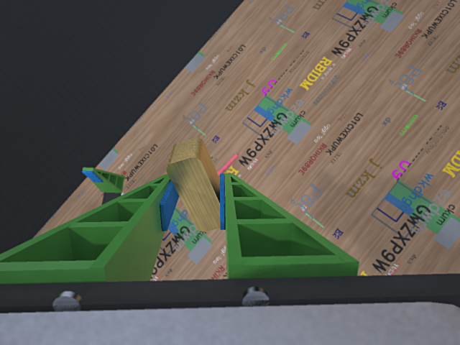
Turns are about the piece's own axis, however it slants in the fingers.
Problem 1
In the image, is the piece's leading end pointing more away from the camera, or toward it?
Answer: Away
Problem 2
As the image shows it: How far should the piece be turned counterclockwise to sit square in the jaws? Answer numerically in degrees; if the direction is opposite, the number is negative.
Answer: -18.2
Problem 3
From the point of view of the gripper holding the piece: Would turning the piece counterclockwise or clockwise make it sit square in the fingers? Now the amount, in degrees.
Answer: 18.2 deg clockwise
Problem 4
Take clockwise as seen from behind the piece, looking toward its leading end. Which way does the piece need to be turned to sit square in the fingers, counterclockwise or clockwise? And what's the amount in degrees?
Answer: 18.2 deg clockwise
